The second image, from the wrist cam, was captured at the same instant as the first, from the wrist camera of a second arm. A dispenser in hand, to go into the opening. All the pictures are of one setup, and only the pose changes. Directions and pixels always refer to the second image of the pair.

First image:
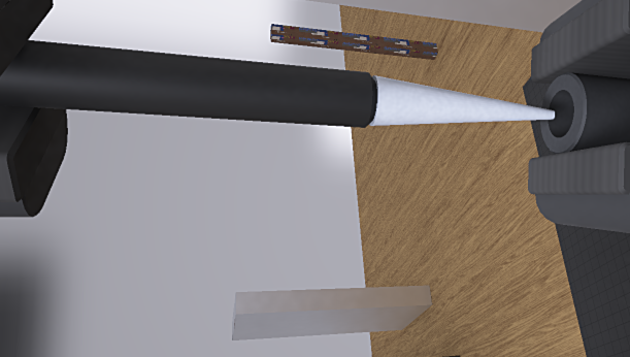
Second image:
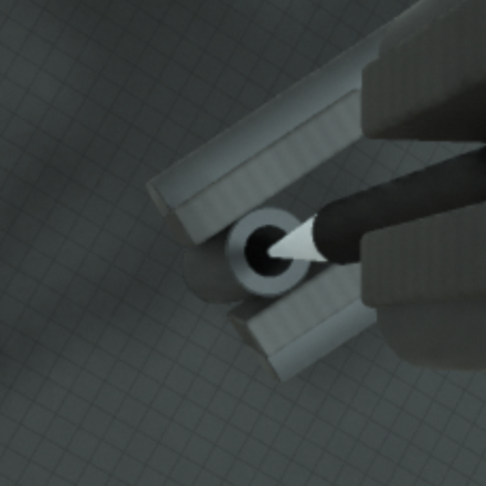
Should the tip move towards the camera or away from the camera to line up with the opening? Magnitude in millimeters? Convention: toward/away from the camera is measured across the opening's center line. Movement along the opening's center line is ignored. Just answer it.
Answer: 0 mm
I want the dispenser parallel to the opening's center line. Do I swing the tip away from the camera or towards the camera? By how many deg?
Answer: 0.3° towards
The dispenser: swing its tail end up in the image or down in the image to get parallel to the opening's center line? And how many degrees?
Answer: 0.0°
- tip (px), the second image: (273, 251)
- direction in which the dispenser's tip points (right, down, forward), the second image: [-0.18, -0.03, 0.98]

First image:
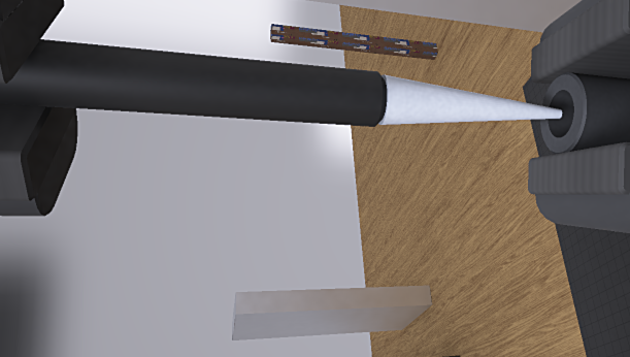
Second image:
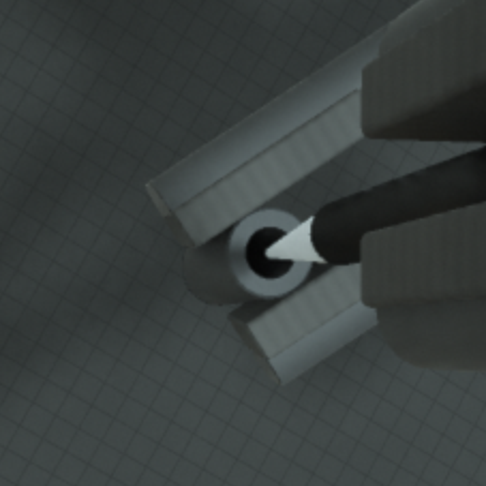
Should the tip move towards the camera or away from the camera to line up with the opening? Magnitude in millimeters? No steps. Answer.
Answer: 0 mm
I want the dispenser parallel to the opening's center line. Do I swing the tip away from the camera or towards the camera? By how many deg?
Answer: 0.0°
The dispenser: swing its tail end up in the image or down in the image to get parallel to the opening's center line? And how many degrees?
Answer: 0.0°
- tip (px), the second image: (270, 252)
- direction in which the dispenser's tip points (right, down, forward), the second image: [-0.18, -0.02, 0.98]

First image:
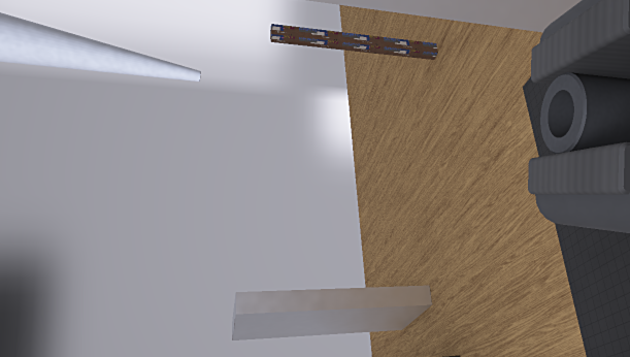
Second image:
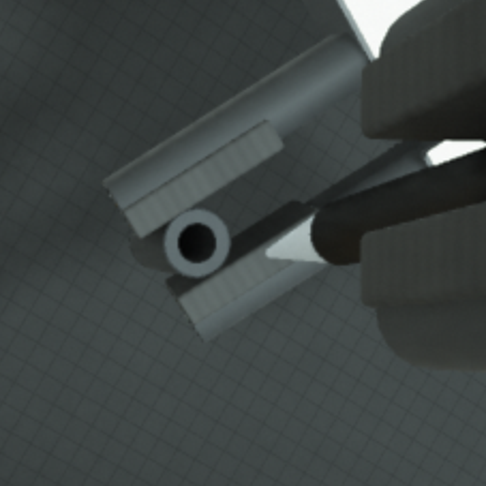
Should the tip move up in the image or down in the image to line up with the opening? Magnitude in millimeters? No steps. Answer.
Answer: 0 mm
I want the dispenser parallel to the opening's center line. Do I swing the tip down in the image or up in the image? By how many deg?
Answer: 6.2° up
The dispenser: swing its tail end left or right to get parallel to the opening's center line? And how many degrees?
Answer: 2.5° right
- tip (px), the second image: (270, 252)
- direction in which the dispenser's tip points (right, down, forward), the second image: [-0.18, -0.02, 0.98]

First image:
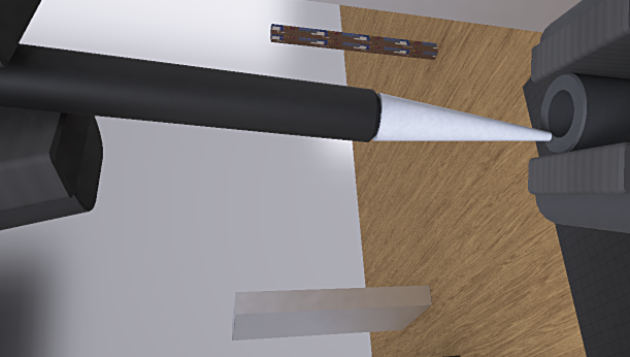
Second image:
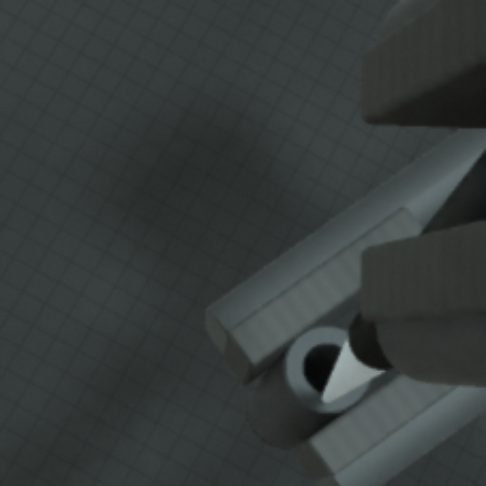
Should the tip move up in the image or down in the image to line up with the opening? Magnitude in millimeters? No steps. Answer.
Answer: 5 mm up
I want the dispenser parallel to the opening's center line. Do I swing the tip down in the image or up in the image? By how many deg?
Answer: 1.9° up
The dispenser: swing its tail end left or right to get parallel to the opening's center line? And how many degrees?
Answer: 1.7° right
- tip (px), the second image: (326, 398)
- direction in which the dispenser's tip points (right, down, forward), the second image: [-0.07, 0.25, 0.97]
